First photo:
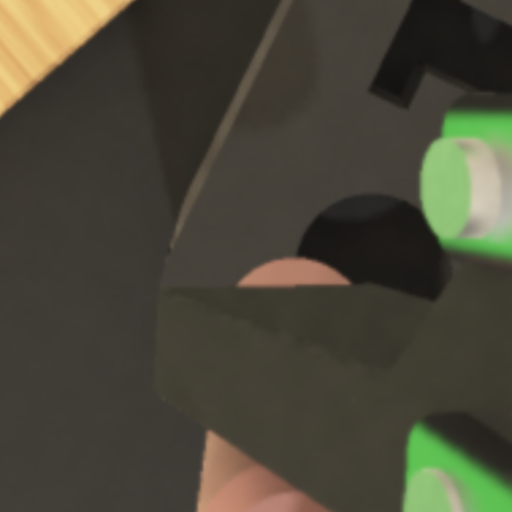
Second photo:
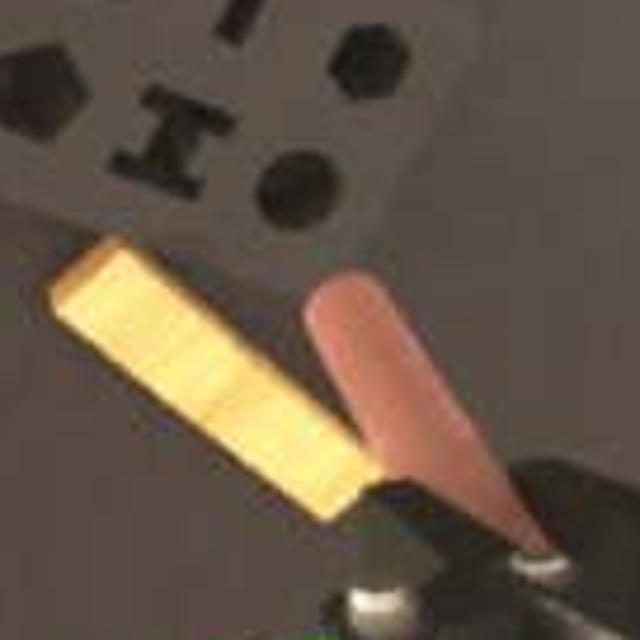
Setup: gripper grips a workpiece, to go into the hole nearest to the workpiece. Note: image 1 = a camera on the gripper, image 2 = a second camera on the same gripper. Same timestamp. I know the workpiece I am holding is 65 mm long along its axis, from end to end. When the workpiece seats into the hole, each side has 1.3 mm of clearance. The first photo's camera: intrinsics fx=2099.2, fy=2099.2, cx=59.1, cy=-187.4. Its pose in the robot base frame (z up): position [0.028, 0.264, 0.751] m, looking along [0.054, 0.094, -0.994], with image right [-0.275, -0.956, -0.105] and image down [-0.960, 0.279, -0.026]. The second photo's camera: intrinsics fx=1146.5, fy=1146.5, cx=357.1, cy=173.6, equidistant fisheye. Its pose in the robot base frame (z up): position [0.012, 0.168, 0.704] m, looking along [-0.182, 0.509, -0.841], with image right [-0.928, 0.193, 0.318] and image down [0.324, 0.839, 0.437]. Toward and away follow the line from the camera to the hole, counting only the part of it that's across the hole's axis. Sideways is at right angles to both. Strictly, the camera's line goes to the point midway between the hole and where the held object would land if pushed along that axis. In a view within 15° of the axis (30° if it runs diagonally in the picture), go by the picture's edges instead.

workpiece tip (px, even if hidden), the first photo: [295, 328]
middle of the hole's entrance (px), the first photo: [373, 271]
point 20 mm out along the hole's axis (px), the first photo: [382, 314]
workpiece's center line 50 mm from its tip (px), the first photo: [300, 498]
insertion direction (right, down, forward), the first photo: [0.11, 0.03, 0.99]
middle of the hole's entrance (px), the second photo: [299, 191]
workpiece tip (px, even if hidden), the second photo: [342, 304]
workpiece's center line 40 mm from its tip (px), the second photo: [439, 468]
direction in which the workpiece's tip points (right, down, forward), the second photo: [-0.32, -0.44, 0.84]
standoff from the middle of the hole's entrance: 24 mm
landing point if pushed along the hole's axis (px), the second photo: [300, 231]
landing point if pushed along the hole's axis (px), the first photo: [293, 276]

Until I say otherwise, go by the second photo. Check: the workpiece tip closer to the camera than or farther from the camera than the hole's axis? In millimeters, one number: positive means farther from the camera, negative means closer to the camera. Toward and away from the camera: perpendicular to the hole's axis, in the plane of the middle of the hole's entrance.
7

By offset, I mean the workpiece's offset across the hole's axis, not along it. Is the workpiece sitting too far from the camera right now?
Yes

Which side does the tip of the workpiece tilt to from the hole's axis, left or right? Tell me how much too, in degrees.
0 degrees

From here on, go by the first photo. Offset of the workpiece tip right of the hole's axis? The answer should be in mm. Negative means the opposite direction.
-8

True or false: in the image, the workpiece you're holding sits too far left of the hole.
True
